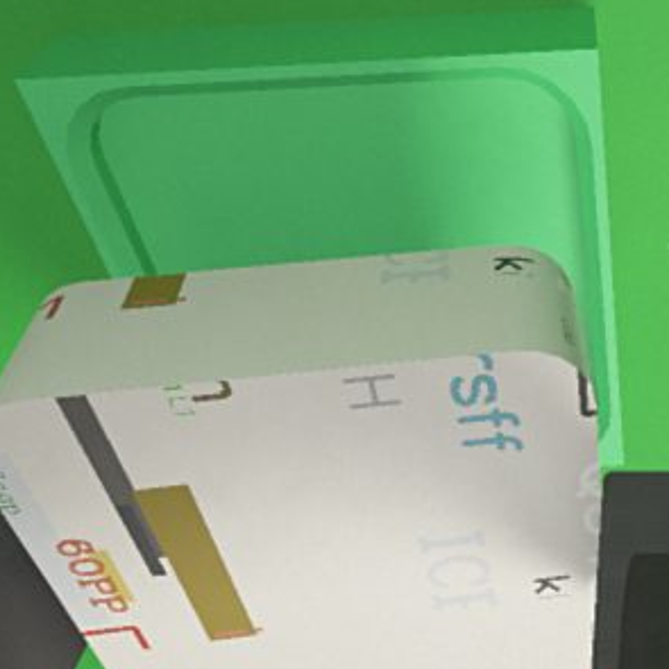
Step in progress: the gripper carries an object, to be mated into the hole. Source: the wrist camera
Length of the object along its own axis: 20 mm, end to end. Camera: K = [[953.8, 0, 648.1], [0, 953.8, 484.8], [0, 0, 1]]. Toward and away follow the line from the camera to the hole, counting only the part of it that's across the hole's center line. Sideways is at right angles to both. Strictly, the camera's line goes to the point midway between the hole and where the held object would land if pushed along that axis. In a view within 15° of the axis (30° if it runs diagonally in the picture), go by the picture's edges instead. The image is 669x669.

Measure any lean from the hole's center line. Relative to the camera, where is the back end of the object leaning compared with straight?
Toward the camera
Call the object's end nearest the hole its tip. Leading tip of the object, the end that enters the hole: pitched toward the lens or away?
Away
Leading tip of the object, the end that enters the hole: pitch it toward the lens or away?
Toward the lens
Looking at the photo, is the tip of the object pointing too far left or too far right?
It's pointing too far left.
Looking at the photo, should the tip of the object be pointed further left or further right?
It should be pointed further right.
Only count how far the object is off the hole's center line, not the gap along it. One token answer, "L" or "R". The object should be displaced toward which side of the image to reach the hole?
L
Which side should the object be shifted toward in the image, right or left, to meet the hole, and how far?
Left, 2 mm
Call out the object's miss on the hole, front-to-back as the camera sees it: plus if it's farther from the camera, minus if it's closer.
+5 mm
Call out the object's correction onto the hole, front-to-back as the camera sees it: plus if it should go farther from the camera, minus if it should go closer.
-5 mm
